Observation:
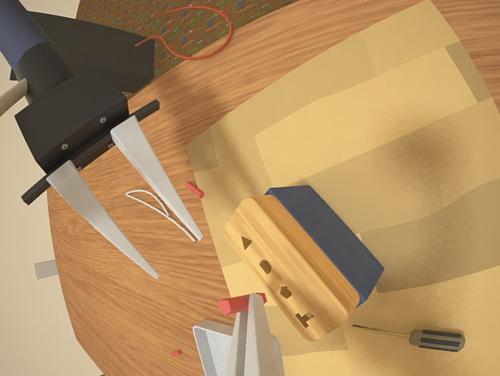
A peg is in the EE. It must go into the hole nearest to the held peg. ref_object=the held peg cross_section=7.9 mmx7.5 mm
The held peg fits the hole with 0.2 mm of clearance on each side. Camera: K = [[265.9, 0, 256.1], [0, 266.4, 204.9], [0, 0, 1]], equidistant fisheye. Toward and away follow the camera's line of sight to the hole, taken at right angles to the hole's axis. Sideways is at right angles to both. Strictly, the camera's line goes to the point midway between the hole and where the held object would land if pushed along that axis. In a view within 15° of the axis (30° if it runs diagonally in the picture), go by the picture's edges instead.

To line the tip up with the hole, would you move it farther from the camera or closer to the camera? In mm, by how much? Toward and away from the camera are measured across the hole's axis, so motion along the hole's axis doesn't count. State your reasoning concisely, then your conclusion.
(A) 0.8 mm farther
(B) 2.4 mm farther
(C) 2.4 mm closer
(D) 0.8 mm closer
Tip at (261, 298), hole at (285, 292)
Gap along the axis ≈ 17.9 mm
Pushed straight in, it lands at (278, 287)
Its miss has a component of 3.1 px farther from the camera
Scale that way ≈ 1.31 px/mm
Offset = 3.1 / 1.31 = 2.4 mm
=> C

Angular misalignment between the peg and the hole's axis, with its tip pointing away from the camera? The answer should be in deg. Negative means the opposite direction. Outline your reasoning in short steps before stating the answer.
Tip at (261, 298)
30 mm back along its center line: (225, 306)
If it were straight, that would be at (224, 320)
The difference has a component of 7.1 px closer to the camera
At about 1.32 px/mm, that's 7.1 / 1.32 = 5.4 mm
Its tail end leans asin(5.4 / 30) = 10° that way, so its tip points farther from the camera
=> 10

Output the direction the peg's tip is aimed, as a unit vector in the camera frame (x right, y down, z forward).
[0.56, 0.15, 0.81]
